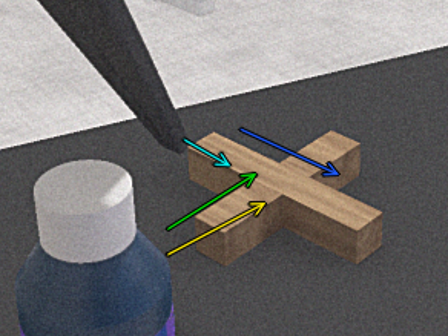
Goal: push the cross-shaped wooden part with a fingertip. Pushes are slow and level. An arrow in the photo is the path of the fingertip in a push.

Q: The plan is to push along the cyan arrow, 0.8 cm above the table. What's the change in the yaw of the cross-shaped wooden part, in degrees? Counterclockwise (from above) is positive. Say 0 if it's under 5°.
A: 0
